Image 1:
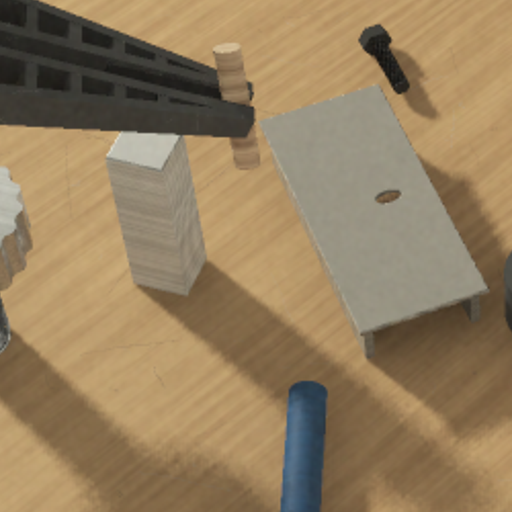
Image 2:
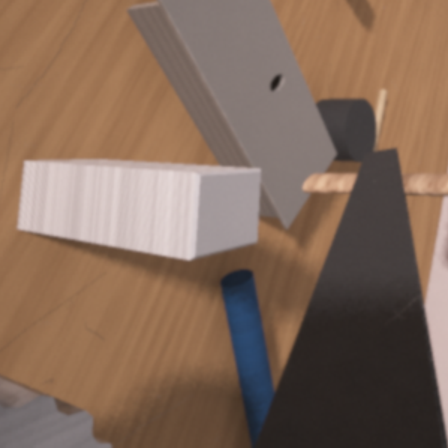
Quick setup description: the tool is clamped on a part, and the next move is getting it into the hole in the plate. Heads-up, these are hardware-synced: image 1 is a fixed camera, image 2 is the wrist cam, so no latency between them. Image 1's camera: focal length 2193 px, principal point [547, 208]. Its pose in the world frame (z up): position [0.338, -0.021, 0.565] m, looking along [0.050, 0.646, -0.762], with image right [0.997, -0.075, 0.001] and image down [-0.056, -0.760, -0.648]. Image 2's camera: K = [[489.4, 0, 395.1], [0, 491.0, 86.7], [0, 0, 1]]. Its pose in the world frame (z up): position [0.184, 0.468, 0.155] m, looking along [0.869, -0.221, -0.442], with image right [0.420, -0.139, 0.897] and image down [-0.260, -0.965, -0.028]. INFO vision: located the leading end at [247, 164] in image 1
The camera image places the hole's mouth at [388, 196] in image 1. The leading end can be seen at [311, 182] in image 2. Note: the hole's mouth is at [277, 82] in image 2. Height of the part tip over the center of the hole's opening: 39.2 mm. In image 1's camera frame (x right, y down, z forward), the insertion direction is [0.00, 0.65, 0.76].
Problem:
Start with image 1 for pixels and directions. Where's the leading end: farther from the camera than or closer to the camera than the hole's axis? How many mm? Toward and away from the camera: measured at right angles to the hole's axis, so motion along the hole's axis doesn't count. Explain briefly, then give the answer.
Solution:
Image 1: leading end at [247, 164], hole at [388, 196]
Image 2: leading end at [311, 182], hole at [277, 82]
Let g be the gap along the axis, d the offset away from image 1's camera, and s the offset to the right in image 1
s ≈ -41.5 mm
In image 1 it looks 12.7 mm out along the axis: 0.65 g + 0.76 d + 0.03 s = 12.7
In image 2 it looks 7.8 mm out along the axis: 0.77 g - 0.19 d + 0.61 s = 7.8
Solving: g = 39.3 mm, d = -15.2 mm
Answer: Closer, 15.2 mm
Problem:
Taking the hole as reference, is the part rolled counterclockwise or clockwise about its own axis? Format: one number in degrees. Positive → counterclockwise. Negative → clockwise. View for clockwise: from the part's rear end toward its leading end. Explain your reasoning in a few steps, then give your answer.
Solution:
Across its leading end, its midline runs from [235, 166] to [260, 163]
Matched to the hole, that would run from [235, 168] to [260, 161]
So it's rolled about 16° clockwise
Answer: -16
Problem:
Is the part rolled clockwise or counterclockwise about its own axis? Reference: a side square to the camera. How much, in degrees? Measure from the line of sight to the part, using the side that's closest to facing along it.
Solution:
Clockwise, 4 degrees
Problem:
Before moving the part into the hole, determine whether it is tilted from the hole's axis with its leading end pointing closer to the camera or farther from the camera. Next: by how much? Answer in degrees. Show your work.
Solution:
If it were straight, the part would be seen about 42° from end-on
It's seen about 46° from end-on
Its rear end leans 46 - 42 = 4° farther from the camera, so its leading end points closer to the camera
Answer: Closer, 4 degrees
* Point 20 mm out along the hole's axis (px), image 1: [384, 154]
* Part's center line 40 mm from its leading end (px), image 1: [229, 65]
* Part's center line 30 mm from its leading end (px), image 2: [410, 184]
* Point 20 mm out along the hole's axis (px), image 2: [322, 81]
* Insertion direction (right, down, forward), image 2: [-0.90, 0.03, 0.44]
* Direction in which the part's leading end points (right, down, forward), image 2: [-0.87, 0.08, 0.48]
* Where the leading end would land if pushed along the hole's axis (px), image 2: [205, 175]
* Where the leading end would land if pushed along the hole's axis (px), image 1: [260, 248]
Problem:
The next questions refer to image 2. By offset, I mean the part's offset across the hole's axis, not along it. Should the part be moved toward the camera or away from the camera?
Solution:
away from the camera
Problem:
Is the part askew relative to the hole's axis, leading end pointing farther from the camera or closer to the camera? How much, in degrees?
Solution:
Farther, 3 degrees
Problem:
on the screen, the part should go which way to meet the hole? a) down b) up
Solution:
b
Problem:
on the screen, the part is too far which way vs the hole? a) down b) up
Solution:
a
